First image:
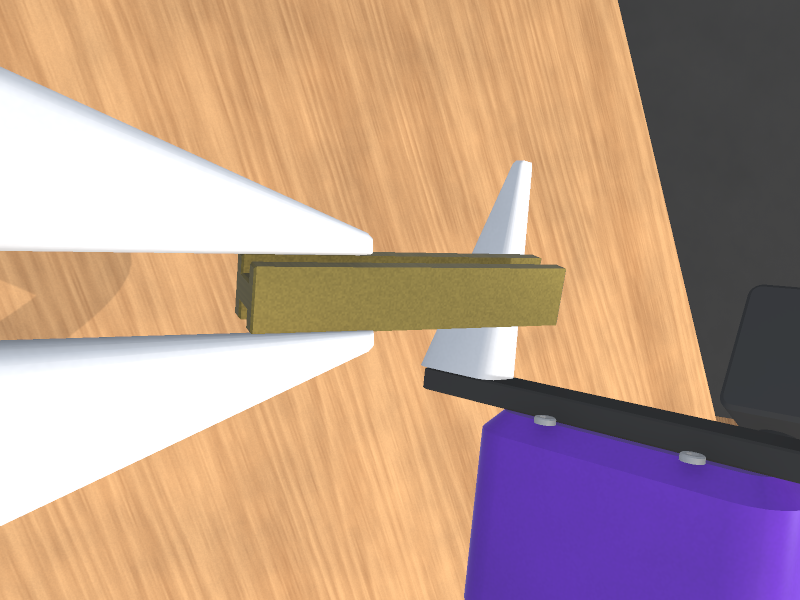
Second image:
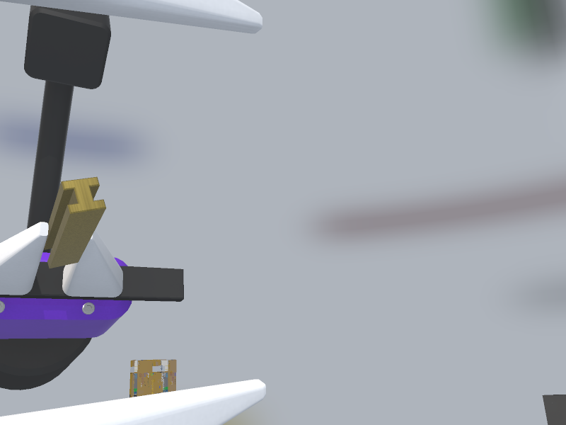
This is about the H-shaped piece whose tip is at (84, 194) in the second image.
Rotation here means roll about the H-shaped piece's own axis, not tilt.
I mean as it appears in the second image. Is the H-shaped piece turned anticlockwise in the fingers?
Yes

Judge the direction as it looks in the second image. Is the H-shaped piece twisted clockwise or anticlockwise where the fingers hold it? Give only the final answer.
Anticlockwise

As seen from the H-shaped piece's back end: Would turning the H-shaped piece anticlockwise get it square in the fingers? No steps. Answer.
Yes

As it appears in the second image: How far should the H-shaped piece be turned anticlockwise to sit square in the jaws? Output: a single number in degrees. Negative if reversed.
-16
